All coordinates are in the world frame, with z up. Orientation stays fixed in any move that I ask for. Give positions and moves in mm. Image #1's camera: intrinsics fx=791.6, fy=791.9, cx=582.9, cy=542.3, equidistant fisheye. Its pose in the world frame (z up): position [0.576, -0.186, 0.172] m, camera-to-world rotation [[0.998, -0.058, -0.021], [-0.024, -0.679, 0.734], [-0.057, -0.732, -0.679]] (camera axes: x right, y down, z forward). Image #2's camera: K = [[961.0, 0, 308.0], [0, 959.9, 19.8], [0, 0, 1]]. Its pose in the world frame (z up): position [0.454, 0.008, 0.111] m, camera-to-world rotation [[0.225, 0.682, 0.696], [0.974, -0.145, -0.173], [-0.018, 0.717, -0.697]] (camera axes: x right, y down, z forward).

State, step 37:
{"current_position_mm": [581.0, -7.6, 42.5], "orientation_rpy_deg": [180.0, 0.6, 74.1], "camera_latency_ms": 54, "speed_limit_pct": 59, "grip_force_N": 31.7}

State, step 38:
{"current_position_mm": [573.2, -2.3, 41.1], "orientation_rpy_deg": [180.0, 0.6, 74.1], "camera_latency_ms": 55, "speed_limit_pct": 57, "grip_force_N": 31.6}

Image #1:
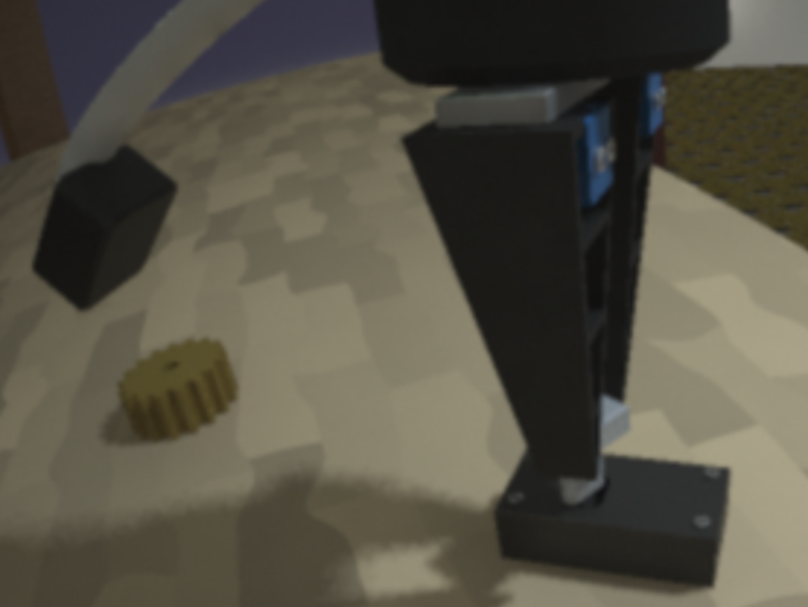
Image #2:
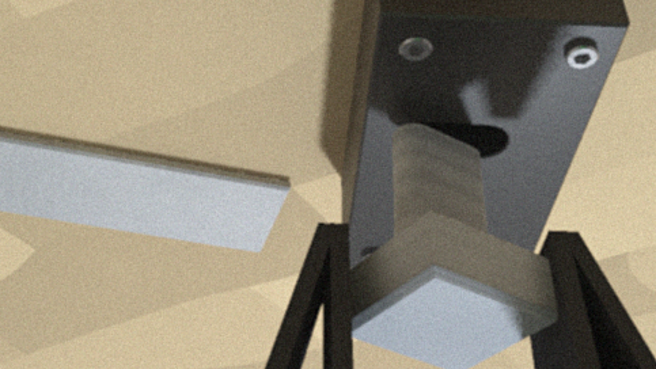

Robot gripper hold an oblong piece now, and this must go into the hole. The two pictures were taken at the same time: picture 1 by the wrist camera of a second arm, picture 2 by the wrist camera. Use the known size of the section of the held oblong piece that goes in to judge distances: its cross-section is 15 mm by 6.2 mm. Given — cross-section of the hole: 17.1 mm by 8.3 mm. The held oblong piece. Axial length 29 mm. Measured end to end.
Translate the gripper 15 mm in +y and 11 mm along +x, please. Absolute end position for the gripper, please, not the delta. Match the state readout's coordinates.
[584.2, 12.7, 41.1]

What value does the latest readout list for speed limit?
57%

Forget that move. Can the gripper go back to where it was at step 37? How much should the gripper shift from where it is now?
[7.8, -5.3, 1.4]

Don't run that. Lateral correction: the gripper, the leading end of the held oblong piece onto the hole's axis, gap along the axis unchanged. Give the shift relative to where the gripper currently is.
[2.8, 2.4, 0.0]
